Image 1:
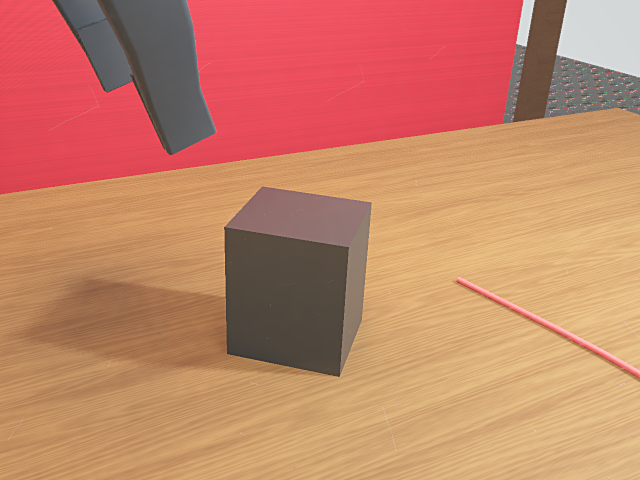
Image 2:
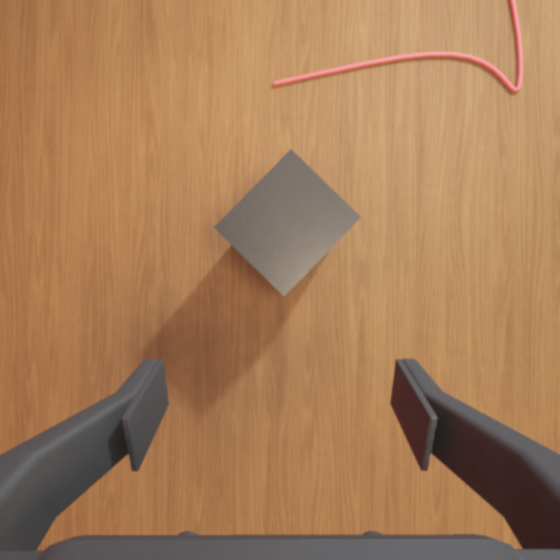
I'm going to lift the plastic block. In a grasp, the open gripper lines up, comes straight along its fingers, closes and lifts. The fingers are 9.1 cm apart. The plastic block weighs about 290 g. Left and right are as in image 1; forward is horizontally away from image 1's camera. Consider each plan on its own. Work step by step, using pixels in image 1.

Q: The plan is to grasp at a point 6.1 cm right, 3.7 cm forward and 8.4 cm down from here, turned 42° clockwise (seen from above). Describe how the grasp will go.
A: Open fingertips: (262, 278) and (304, 208)
Their height above the table: 6.3 cm
Way in: clear.
The fingers overlap it by 2.3 cm from their tips.
Width at the pads: 5.9 cm
Once gripped, the pads press on it head-on.
Weight: about 290 g
Center of mass: (299, 278)
The pads can hold that.
Answer: It's held firmly, and lifts cleanly.

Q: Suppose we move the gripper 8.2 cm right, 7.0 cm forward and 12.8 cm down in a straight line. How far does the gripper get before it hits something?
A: Path of the gripper's tip: (153, 108) to (320, 280)
Height above the table: 14.7 cm to 1.8 cm
After 9.0 cm, a finger hits the plastic block at (308, 240).
Answer: About 9.0 cm

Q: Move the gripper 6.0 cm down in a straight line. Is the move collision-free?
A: Path of the gripper's tip: (153, 108) to (161, 225)
Height above the table: 14.7 cm to 8.7 cm
Nothing is in the way.
Answer: Yes.

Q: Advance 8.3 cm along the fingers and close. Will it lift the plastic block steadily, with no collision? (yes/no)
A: Open fingertips: (186, 214) and (251, 287)
Their height above the table: 6.9 cm
Way in: clear.
The fingers overlap it by 1.0 cm from their tips.
They meet a corner or a slope.
That's too steep for friction to hold.
Answer: no

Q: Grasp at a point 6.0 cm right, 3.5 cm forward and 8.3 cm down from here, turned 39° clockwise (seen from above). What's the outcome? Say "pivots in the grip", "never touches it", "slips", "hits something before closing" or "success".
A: Open fingertips: (265, 279) and (300, 207)
Their height above the table: 6.4 cm
Way in: clear.
The fingers overlap it by 2.2 cm from their tips.
Width at the pads: 6.1 cm
Once gripped, the pads press on it about 5° from head-on.
Weight: about 290 g
Center of mass: (299, 278)
The pads can hold that.
Answer: success

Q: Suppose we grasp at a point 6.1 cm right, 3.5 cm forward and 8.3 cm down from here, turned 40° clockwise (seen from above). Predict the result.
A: Open fingertips: (266, 280) and (303, 208)
Their height above the table: 6.4 cm
Way in: clear.
The fingers overlap it by 2.2 cm from their tips.
Width at the pads: 6.0 cm
Once gripped, the pads press on it head-on.
Weight: about 290 g
Center of mass: (299, 278)
The pads can hold that.
Answer: It's held firmly, and lifts cleanly.
